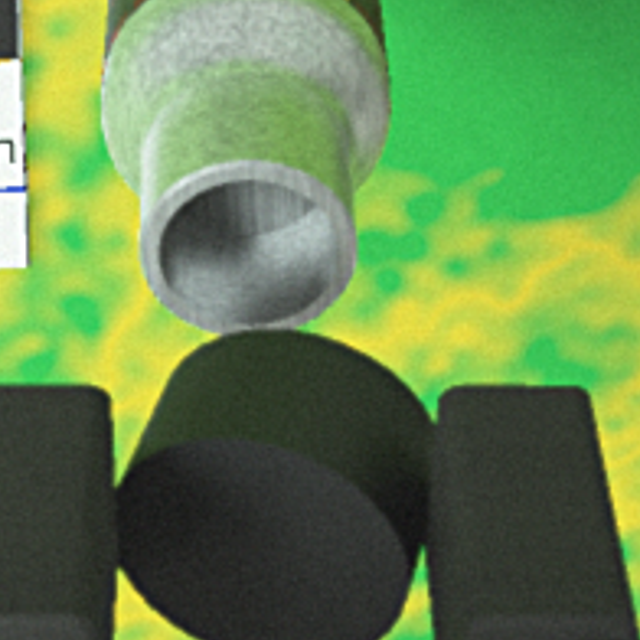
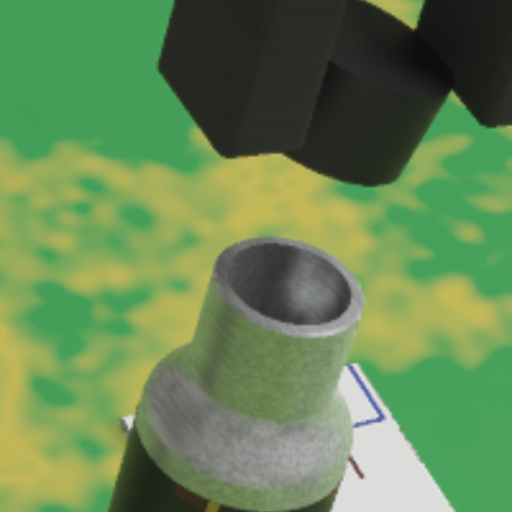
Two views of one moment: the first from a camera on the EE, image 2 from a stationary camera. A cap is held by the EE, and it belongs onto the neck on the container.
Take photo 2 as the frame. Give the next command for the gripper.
Tilt the cap's back end 12 degrees to the left and 11 degrees nearer to the camera, pivoting on its leading end. Move the cap 2.5 mm to the right and 2.5 mm further from the camera. Then slide it straight on.
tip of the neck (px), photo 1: (248, 254)
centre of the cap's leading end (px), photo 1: (300, 442)
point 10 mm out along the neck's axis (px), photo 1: (249, 332)
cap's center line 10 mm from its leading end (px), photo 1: (263, 537)
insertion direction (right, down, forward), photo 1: [0.00, -0.65, 0.76]
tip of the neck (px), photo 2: (289, 283)
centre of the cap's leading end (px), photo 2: (313, 129)
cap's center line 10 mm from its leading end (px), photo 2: (357, 55)
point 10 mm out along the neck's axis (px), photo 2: (310, 216)
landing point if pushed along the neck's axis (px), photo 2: (264, 289)
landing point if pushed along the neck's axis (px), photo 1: (292, 250)
